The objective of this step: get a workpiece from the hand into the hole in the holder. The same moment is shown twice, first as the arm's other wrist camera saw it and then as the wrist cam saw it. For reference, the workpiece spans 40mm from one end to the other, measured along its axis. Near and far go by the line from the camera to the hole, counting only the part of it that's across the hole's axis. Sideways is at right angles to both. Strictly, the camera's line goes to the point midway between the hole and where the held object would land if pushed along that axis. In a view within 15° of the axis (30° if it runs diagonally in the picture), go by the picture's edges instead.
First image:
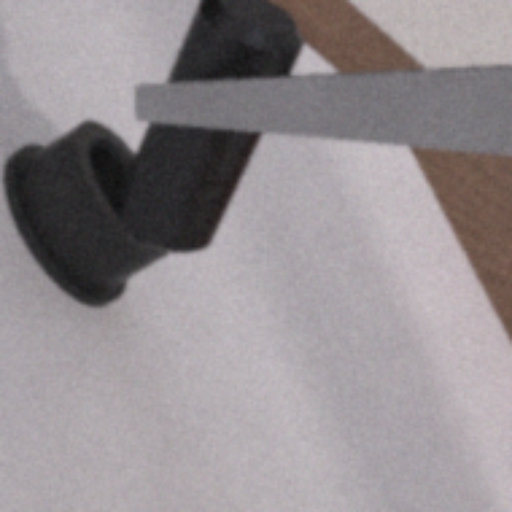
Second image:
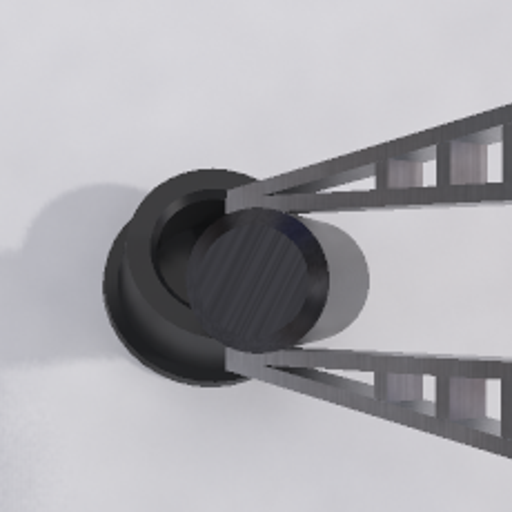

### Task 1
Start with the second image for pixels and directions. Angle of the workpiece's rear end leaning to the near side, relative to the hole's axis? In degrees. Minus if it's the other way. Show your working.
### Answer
Tip at (312, 280)
30 mm back along its center line: (270, 280)
If it were straight, that would be at (368, 175)
The difference has a component of 115.9 px to the near side
At about 7.49 px/mm, that's 115.9 / 7.49 = 15.5 mm
Its rear end leans asin(15.5 / 30) = 31° that way, so its tip points to the far side
Answer: 31
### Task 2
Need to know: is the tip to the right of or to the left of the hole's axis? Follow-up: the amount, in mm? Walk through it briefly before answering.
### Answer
Tip at (312, 280), hole at (220, 251)
Gap along the axis ≈ 5.3 mm
Pushed straight in, it lands at (303, 296)
Its miss has a component of 94.2 px right
Scale that way ≈ 7.21 px/mm
Offset = 94.2 / 7.21 = 13.1 mm
Answer: right, 13.1 mm
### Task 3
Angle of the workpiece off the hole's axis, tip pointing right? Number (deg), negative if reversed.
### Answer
10
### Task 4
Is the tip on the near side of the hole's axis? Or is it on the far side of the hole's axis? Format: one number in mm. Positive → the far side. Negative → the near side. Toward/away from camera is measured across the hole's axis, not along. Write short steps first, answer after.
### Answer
The second image: tip at (312, 280), hole at (220, 251)
The first image: tip at (160, 228), hole at (126, 188)
Let g be the gap along the axis, d the offset away from the second image's camera, and s the offset to the right in the second image
s ≈ 13.1 mm
In the second image it looks 0.8 mm out along the axis: 0.46 g + 0.89 d - 0.06 s = 0.8
In the first image it looks 1.3 mm out along the axis: 0.93 g + 0.25 d - 0.27 s = 1.3
Solving: g = 5.5 mm, d = -1.1 mm
Answer: -1.1
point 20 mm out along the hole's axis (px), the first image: (224, 126)
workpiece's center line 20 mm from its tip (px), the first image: (207, 123)
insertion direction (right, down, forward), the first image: [-0.81, 0.51, 0.27]
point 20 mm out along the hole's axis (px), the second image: (246, 184)
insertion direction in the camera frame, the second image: [-0.20, 0.40, 0.89]
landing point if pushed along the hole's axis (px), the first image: (133, 245)
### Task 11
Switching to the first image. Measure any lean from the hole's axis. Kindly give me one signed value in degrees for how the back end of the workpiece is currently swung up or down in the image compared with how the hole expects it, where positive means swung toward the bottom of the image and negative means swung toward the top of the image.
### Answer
-30°
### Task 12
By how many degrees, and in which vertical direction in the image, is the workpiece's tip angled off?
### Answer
30° down
